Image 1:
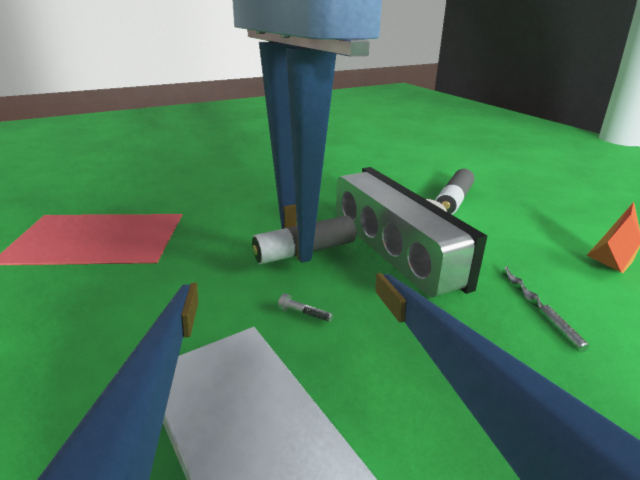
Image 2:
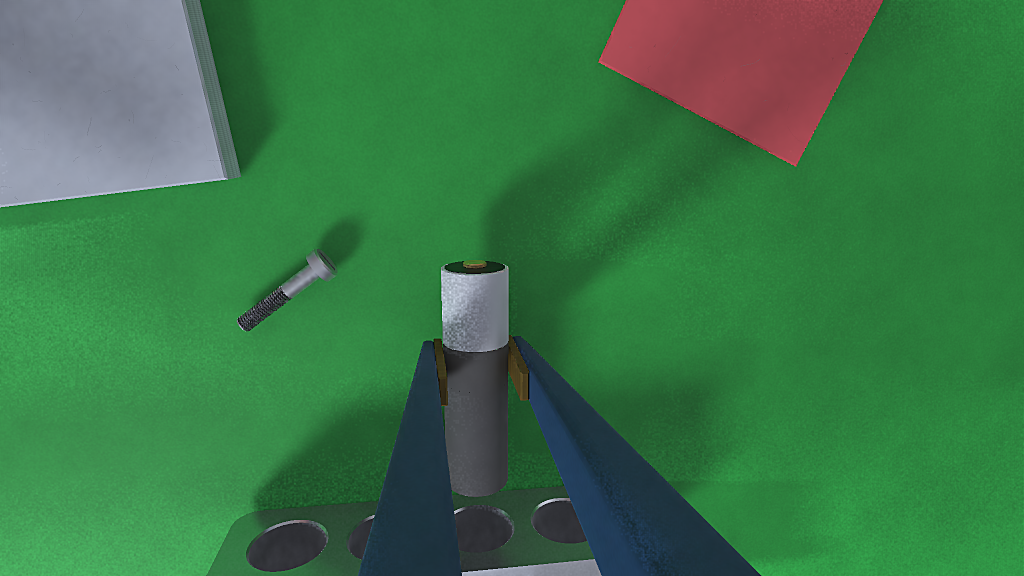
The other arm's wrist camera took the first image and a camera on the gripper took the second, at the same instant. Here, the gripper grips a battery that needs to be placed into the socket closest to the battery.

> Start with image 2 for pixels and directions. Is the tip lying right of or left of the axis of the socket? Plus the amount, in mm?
0 mm

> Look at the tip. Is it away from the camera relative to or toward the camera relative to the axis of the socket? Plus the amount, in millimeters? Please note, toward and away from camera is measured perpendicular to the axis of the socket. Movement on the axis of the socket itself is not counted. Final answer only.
away, 2 mm

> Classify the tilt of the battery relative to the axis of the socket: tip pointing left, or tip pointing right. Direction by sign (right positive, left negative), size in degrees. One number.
0
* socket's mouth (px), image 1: x=368, y=221
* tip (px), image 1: x=349, y=228
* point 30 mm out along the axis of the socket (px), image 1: x=329, y=230
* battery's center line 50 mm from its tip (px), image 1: x=279, y=244
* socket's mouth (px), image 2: x=477, y=527
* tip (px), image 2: x=477, y=479
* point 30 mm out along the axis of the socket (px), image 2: x=476, y=436
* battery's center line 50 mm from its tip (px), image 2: x=475, y=319
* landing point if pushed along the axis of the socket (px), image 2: x=477, y=522
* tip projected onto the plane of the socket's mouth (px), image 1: x=368, y=224

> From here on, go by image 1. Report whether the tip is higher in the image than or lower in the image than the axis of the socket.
lower

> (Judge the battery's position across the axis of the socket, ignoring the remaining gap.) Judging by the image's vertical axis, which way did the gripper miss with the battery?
Down
